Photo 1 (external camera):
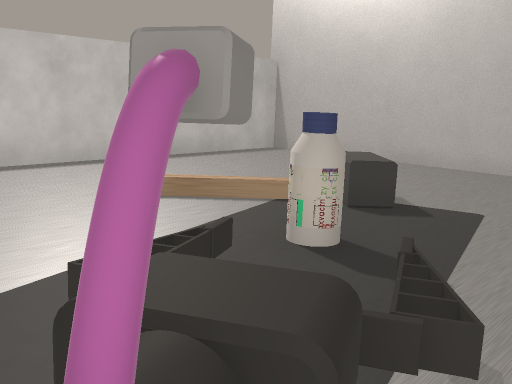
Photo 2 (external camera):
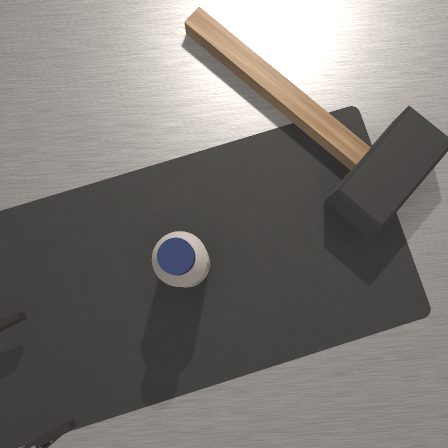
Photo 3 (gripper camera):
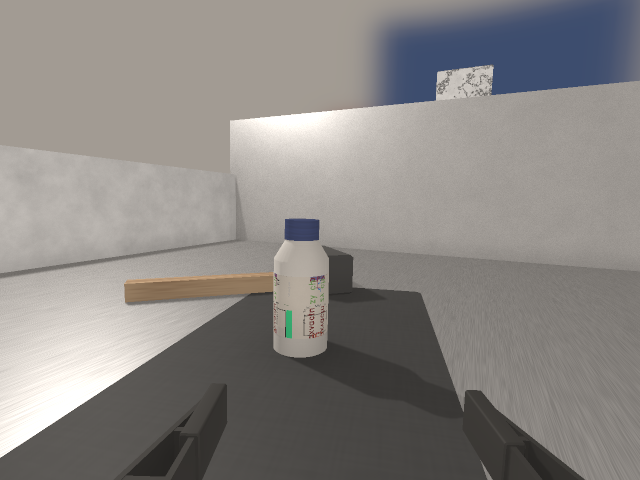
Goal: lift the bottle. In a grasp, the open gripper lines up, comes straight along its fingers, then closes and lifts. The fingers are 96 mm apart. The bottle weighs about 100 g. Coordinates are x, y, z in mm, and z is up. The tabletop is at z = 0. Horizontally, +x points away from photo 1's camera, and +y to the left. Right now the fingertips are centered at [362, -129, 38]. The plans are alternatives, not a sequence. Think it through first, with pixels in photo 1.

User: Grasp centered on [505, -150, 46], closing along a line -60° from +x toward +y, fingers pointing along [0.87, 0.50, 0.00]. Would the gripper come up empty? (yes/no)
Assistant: Open fingertips: [271, 189] and [365, 184]
Their height above the table: 46 mm
Way in: clear.
The fingers overlap it by 16 mm from their tips.
Width at the pads: 42 mm
Once gripped, the pads press on it about 20° from head-on.
Weight: about 100 g
Center of mass: [316, 185]
The pads can hold that.
Answer: no

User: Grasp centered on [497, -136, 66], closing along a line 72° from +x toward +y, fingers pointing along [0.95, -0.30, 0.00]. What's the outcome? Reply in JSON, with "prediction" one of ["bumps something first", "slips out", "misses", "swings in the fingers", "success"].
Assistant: Open fingertips: [249, 159] and [367, 168]
Their height above the table: 66 mm
Way in: clear.
The fingers overlap it by 7 mm from their tips.
They meet a corner or a slope.
That's too steep for friction to hold.
Answer: {"prediction": "slips out"}

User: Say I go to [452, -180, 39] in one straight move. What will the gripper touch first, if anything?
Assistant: Path of the gripper's tip: [312, 241] to [369, 210]
Height above the table: 38 mm to 39 mm
Nothing is in the way.
Answer: Nothing

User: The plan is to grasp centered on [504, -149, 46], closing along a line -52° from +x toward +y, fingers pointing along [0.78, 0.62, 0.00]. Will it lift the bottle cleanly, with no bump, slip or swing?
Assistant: Open fingertips: [276, 191] and [359, 182]
Their height above the table: 46 mm
Way in: clear.
The fingers overlap it by 16 mm from their tips.
Width at the pads: 42 mm
Once gripped, the pads press on it about 20° from head-on.
Weight: about 100 g
Center of mass: [316, 185]
The pads can hold that.
Answer: Yes.

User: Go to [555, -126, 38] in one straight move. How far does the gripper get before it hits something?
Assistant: Path of the gripper's tip: [312, 241] to [287, 185]
Height above the table: 38 mm to 38 mm
After 169 mm, a finger hits the bottle at [341, 206].
Answer: About 169 mm

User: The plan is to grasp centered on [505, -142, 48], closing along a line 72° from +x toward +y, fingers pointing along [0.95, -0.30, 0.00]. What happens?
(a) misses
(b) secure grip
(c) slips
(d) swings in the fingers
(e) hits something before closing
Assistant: Open fingertips: [256, 179] and [371, 189]
Their height above the table: 48 mm
Way in: clear.
The fingers overlap it by 17 mm from their tips.
Width at the pads: 42 mm
Once gripped, the pads press on it about 20° from head-on.
Weight: about 100 g
Center of mass: [316, 185]
The pads can hold that.
Answer: b
